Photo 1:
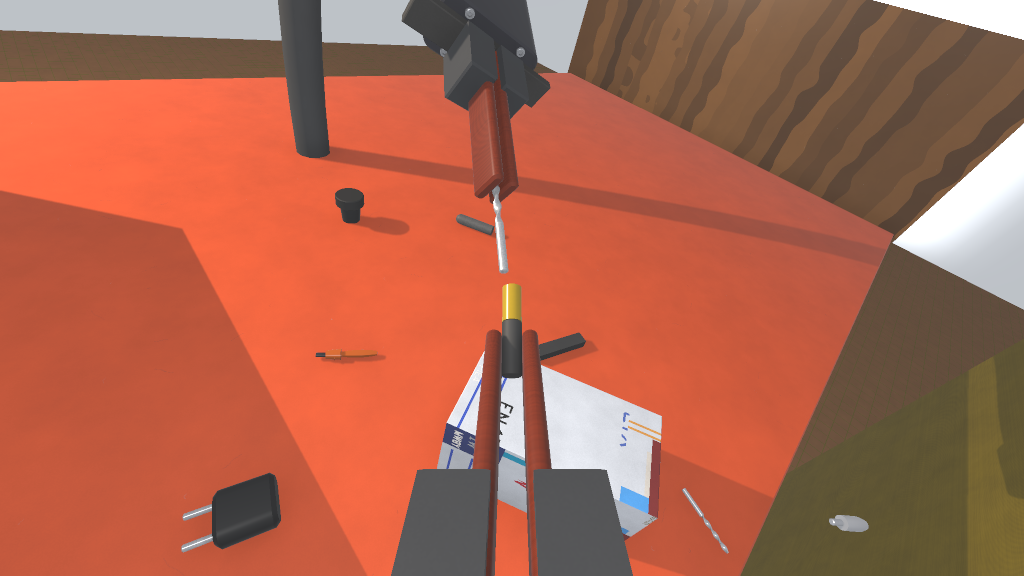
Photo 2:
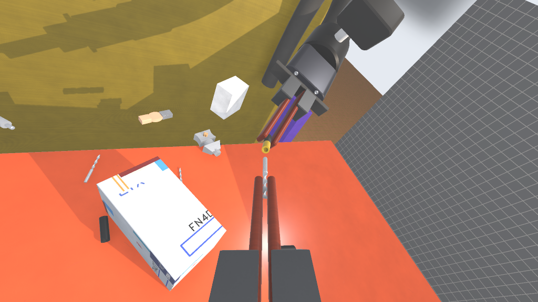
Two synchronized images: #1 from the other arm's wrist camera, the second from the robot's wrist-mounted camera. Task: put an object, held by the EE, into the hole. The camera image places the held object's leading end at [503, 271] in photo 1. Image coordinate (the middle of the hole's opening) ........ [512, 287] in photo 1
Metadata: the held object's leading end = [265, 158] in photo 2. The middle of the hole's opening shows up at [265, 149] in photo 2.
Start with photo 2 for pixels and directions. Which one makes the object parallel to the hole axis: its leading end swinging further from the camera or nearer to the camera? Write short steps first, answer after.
Leading end at [265, 158]
50 mm back along its center line: [265, 194]
If it were straight, that would be at [258, 191]
The difference has a component of 2.0 px further from the camera
At about 1.27 px/mm, that's 2.0 / 1.27 = 1.6 mm
Its rear end leans asin(1.6 / 50) = 2° that way, so its leading end points nearer to the camera
=> further

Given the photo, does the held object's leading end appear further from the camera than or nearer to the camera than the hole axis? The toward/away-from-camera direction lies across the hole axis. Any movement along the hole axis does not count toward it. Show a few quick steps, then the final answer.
Photo 2: leading end at [265, 158], hole at [265, 149]
Photo 1: leading end at [503, 271], hole at [512, 287]
Let g be the gap along the axis, d the offset away from photo 2's camera, and s the offset to the right in photo 2
s ≈ 1.2 mm
In photo 2 it looks 7.6 mm out along the axis: 0.4 g + 0.92 d - 0.01 s = 7.6
In photo 1 it looks 6.4 mm out along the axis: 0.9 g - 0.38 d + 0.22 s = 6.4
Solving: g = 8.7 mm, d = 4.5 mm
=> further

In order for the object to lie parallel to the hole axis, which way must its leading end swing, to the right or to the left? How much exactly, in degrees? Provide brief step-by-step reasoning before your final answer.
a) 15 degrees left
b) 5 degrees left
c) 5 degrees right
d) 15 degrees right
Leading end at [265, 158]
50 mm back along its center line: [265, 194]
If it were straight, that would be at [258, 191]
The difference has a component of 7.0 px to the right
At about 1.53 px/mm, that's 7.0 / 1.53 = 4.6 mm
Its rear end leans asin(4.6 / 50) = 5° that way, so its leading end points to the left
=> c

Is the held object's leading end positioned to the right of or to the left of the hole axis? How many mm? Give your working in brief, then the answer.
Leading end at [265, 158], hole at [265, 149]
Gap along the axis ≈ 8.7 mm
Pushed straight in, it lands at [265, 154]
Its miss has a component of 1.3 px to the right
Scale that way ≈ 1.1 px/mm
Offset = 1.3 / 1.1 = 1.2 mm
=> right, 1.2 mm
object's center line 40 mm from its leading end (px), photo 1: [496, 192]
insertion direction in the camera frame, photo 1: [0.00, 0.90, -0.44]
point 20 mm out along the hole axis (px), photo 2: [263, 159]
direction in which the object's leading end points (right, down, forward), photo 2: [-0.02, -0.44, 0.90]
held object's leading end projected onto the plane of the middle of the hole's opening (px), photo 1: [503, 291]

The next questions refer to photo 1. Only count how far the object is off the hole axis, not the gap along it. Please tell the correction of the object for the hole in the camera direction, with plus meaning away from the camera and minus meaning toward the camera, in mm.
-3.4 mm

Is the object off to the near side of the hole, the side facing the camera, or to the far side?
far

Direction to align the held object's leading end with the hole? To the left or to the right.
right

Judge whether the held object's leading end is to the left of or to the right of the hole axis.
left
